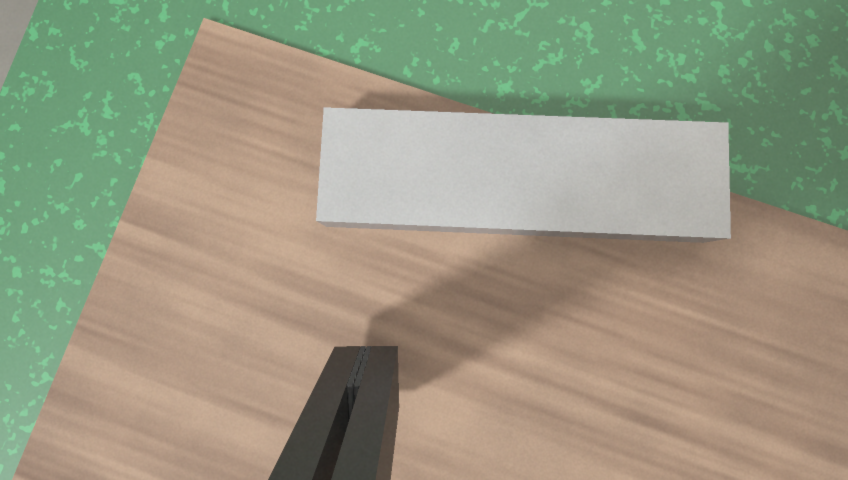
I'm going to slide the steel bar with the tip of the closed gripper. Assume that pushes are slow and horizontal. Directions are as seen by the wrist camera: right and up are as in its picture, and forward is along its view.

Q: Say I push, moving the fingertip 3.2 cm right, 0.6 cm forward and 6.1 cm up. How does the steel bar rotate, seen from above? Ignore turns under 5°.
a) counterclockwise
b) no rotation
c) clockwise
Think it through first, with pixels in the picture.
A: The push goes from (367, 376) to (469, 181).
In the picture, it goes mostly up.
The center of mass is at (518, 176).
The push's line passes left of the center of mass.
Pushing up, left of the center of mass, turns it clockwise.
Answer: c
